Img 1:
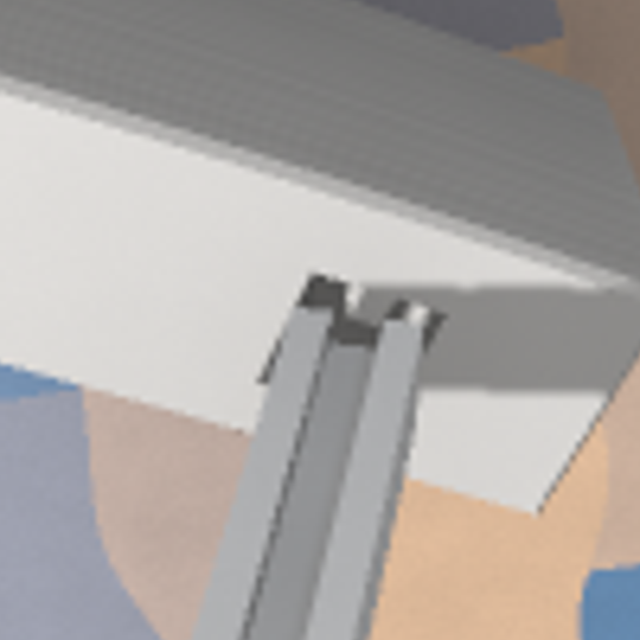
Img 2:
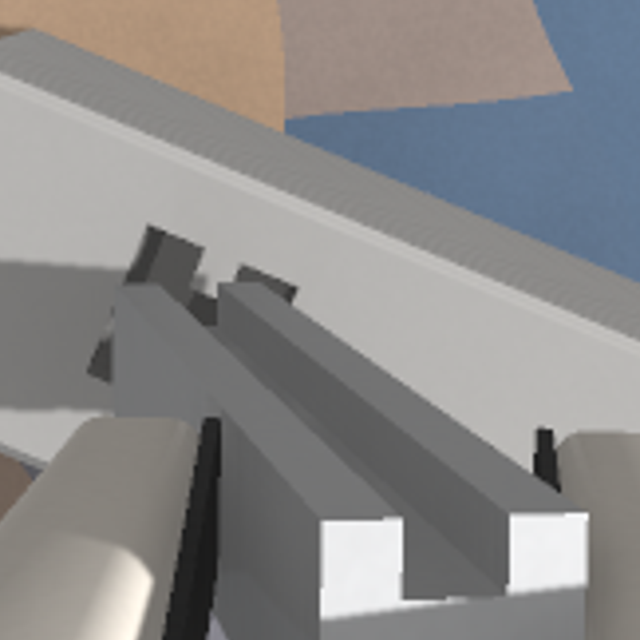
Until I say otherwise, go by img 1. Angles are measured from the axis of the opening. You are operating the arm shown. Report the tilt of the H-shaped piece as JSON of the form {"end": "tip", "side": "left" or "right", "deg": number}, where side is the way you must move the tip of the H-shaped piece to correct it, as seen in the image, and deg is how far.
{"end": "tip", "side": "left", "deg": 14}

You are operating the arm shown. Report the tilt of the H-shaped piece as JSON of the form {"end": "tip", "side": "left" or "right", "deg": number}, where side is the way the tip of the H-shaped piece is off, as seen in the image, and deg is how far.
{"end": "tip", "side": "right", "deg": 14}

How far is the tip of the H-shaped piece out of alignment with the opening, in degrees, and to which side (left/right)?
14 degrees, right

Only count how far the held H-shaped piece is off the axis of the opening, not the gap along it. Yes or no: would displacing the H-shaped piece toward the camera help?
No

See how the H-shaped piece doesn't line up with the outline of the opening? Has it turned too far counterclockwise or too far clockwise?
counterclockwise
